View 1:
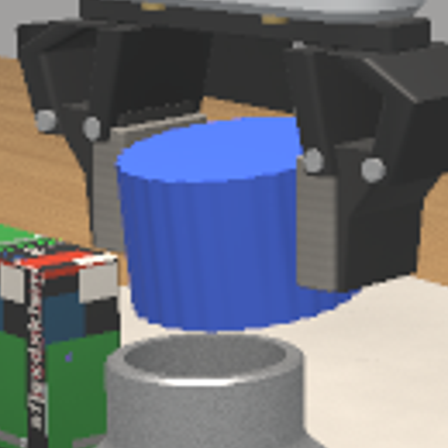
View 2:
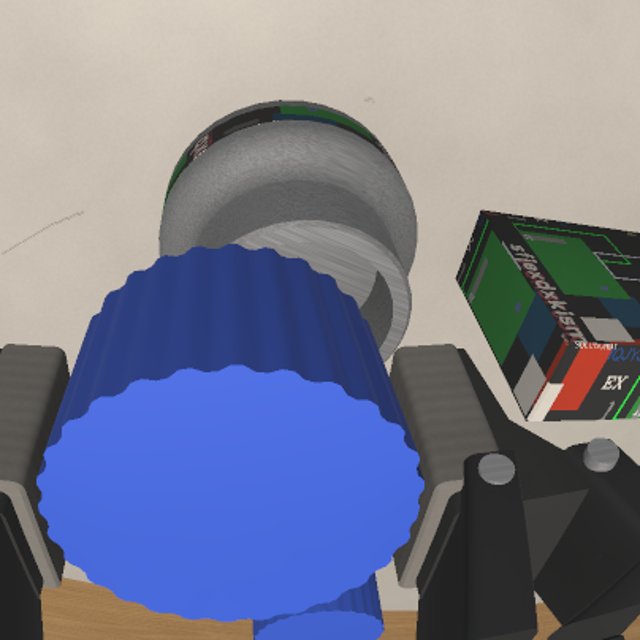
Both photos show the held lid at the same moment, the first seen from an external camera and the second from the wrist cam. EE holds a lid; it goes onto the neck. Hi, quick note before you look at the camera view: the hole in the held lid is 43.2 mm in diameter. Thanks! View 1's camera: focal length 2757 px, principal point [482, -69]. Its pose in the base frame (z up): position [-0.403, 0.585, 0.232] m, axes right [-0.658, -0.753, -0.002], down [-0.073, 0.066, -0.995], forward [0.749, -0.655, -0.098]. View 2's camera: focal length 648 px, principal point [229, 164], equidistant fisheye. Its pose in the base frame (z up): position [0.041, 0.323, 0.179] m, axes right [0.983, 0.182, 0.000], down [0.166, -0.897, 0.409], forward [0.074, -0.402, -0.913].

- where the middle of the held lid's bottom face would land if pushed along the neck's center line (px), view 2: [229, 320]
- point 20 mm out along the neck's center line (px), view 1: [204, 262]
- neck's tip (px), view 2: [301, 322]
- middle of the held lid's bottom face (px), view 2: [228, 378]
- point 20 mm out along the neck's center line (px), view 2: [312, 398]

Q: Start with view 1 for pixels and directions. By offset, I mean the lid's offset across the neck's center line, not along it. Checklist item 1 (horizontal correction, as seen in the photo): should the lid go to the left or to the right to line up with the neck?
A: Left

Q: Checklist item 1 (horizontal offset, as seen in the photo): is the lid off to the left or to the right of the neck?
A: Right
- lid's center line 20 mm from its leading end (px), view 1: [239, 200]

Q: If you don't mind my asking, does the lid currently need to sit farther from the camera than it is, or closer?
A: farther
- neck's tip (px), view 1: [205, 355]
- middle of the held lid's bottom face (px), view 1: [248, 292]

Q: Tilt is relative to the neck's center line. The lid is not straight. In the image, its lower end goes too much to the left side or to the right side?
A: right
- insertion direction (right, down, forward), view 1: [0.00, 1.00, 0.10]
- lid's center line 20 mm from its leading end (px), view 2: [230, 461]
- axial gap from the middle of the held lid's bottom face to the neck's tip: 15.6 mm
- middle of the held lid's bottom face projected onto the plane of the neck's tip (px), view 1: [249, 365]

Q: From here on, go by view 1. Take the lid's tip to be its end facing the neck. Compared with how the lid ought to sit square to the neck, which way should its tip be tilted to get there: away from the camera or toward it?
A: Toward it

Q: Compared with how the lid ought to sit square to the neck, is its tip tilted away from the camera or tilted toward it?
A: Away from the camera

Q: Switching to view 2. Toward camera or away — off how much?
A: 1.6 mm toward the camera.

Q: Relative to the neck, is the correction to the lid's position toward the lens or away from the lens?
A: Away from the lens
